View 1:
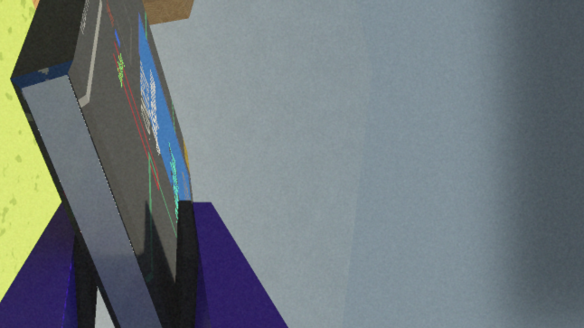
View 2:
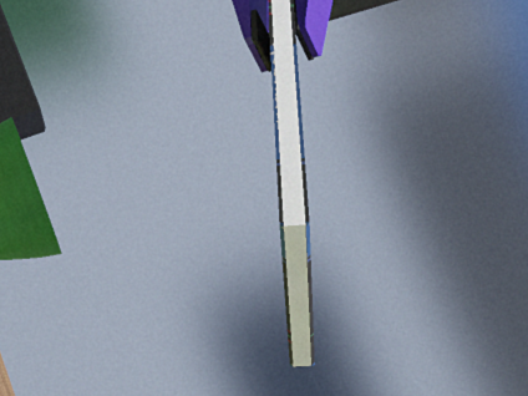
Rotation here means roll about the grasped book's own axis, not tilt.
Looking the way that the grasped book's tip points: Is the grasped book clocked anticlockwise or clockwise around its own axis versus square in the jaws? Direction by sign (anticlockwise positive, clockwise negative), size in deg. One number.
17

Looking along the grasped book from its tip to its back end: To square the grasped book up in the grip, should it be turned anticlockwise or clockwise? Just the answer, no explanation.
anticlockwise

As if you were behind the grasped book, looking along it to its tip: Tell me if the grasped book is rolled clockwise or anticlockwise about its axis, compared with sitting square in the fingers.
anticlockwise

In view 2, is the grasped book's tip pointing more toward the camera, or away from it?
toward
